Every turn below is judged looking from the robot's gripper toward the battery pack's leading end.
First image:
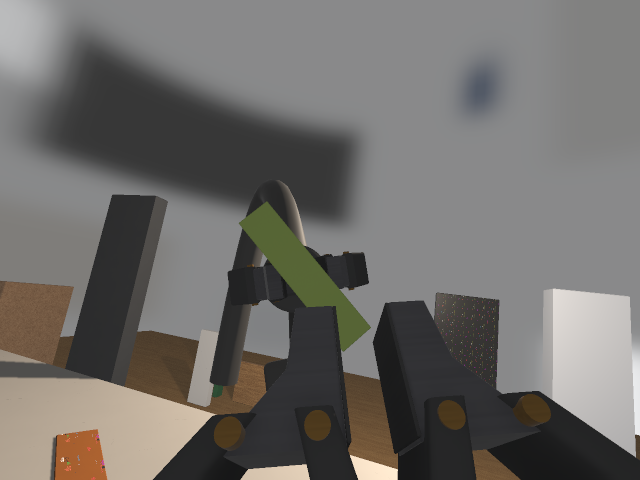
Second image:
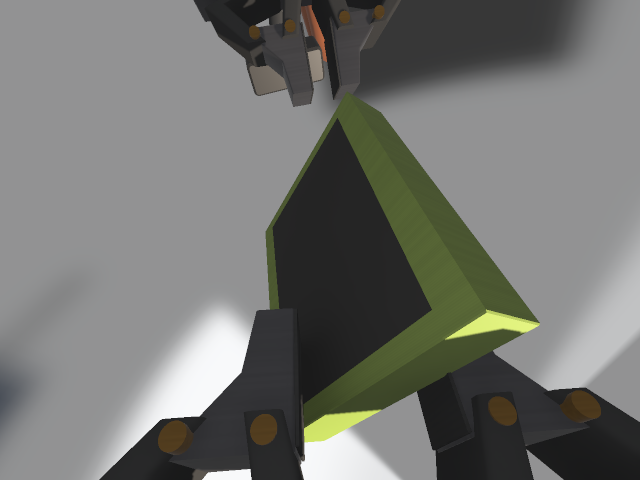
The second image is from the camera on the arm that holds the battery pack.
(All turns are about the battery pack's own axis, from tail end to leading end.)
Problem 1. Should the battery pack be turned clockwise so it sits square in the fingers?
no
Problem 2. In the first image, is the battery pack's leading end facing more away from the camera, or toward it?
toward
